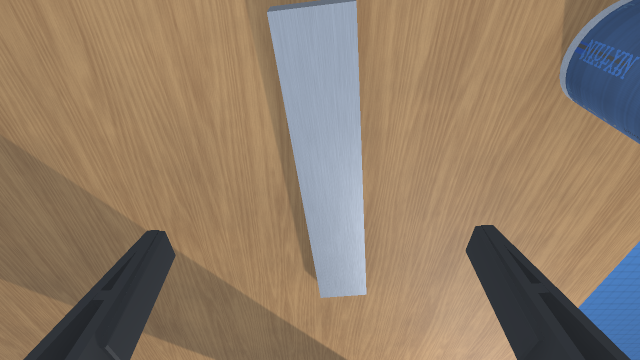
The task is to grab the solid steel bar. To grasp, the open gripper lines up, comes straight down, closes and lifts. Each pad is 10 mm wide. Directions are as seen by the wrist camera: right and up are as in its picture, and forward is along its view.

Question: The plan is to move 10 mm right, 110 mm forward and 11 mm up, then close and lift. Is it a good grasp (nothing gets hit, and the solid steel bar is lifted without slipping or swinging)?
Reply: Yes.

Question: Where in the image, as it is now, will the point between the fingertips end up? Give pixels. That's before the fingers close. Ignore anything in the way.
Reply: (336, 189)
